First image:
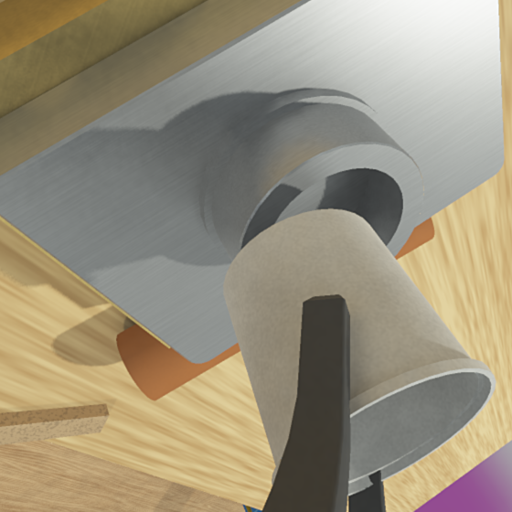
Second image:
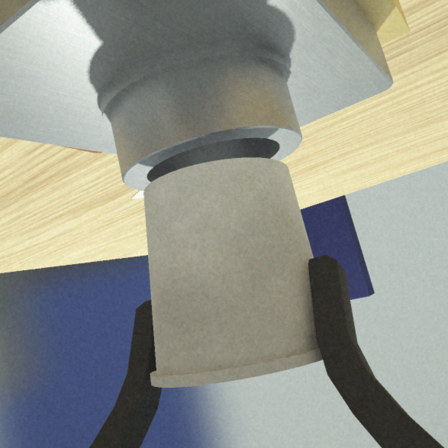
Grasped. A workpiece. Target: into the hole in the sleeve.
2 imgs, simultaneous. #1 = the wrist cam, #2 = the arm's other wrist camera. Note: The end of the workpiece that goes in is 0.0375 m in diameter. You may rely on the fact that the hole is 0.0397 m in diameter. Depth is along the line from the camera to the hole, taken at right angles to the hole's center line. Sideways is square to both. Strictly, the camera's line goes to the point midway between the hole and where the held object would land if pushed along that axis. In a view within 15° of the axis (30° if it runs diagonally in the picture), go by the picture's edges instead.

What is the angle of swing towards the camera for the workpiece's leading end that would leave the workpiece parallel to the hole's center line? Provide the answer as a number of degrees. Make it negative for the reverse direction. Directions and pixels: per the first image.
-1.1

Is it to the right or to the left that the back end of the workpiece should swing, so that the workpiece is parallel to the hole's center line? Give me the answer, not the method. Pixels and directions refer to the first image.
right

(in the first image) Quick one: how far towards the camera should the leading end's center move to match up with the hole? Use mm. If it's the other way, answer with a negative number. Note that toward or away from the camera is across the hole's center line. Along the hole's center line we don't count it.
-8

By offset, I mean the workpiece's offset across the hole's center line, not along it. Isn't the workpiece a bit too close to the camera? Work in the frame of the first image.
Yes

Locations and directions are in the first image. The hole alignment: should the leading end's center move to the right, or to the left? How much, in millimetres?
right, 12 mm

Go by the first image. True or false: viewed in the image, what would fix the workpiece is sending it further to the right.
True
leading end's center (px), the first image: [302, 270]
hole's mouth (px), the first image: [337, 233]
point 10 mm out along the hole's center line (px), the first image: [357, 259]
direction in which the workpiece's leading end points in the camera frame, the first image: [-0.42, -0.69, 0.58]
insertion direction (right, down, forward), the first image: [-0.48, -0.64, 0.60]
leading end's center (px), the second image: [216, 184]
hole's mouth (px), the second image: [214, 164]
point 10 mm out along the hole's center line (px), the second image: [222, 196]
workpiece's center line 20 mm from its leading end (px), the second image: [230, 261]
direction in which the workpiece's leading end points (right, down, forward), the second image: [-0.17, -0.95, 0.26]
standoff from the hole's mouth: 9 mm
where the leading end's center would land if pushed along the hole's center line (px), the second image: [208, 150]
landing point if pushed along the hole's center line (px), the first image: [286, 245]

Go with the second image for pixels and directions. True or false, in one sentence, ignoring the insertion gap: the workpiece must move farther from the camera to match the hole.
True, it must move farther from the camera.
